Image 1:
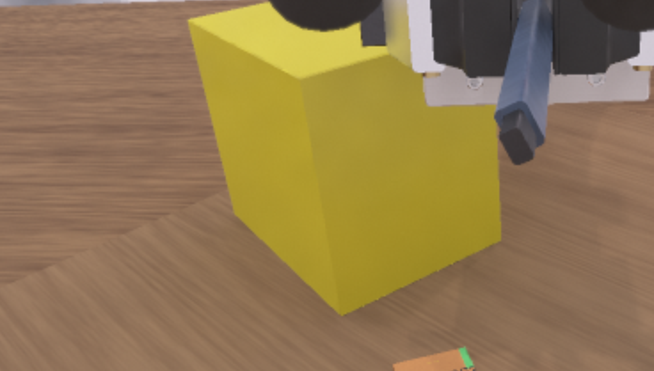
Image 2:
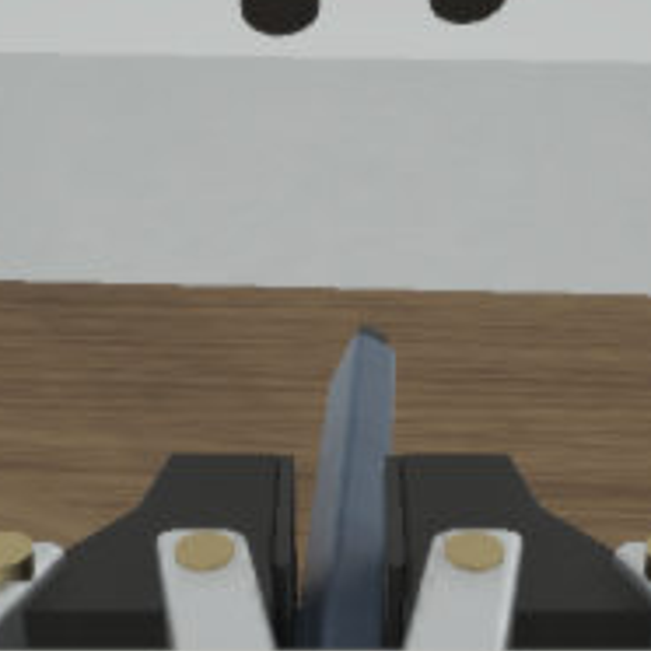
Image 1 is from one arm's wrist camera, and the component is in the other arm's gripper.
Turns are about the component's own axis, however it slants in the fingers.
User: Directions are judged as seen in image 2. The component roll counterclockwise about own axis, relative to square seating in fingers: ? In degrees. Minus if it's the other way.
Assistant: -26
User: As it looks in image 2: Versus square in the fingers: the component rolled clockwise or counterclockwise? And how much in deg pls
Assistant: Clockwise, 26 deg
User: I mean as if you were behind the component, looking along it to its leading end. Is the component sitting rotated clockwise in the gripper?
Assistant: Yes
